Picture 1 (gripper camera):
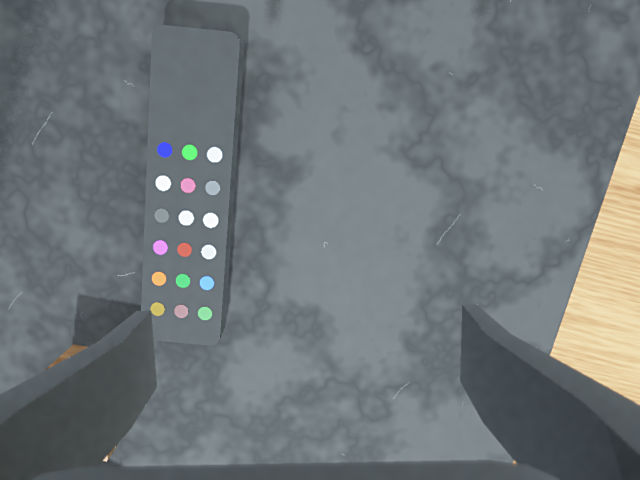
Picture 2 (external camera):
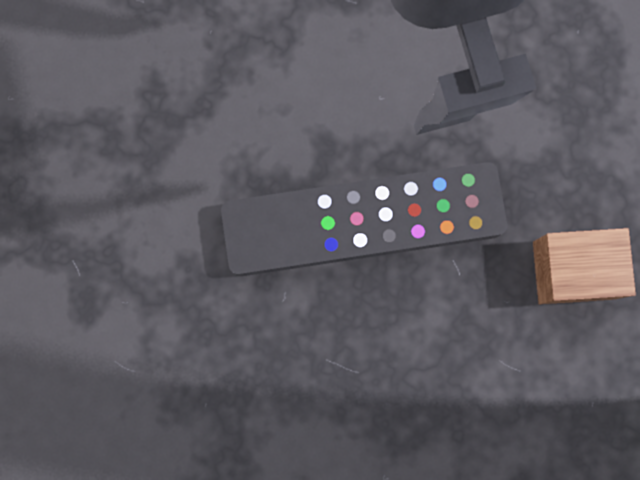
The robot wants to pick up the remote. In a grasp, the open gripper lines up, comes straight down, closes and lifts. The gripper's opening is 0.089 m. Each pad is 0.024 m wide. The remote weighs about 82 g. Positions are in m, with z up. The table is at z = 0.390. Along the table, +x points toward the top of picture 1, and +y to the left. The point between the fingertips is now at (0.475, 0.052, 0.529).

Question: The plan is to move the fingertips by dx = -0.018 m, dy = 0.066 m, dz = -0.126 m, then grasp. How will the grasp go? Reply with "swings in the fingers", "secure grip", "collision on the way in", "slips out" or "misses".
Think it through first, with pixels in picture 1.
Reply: Open fingertips: (96, 289) and (271, 286)
Their height above the table: 0.013 m
Way in: clear.
The fingers overlap it by 0.003 m from their tips.
Width at the pads: 0.043 m
Once gripped, the pads press on it about 5° from head-on.
Weight: about 82 g
Center of mass: (191, 191), 0.049 m horizontally from the middle of where it's gripped
The pads can hold that.
Answer: secure grip

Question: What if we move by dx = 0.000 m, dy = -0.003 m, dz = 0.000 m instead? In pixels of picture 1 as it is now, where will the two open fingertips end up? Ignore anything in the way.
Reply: (163, 349) and (470, 343)

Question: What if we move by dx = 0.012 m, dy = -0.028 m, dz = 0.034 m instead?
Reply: (233, 357) and (622, 350)

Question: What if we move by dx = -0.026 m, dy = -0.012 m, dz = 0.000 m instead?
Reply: (198, 430) and (496, 425)

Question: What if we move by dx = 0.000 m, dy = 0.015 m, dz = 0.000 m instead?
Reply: (102, 349) and (409, 343)

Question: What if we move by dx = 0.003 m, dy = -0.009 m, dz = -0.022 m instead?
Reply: (200, 315) and (473, 309)

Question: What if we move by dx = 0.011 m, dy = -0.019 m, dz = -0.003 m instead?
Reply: (219, 309) and (525, 304)

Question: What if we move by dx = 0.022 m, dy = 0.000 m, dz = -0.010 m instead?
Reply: (159, 267) and (456, 261)
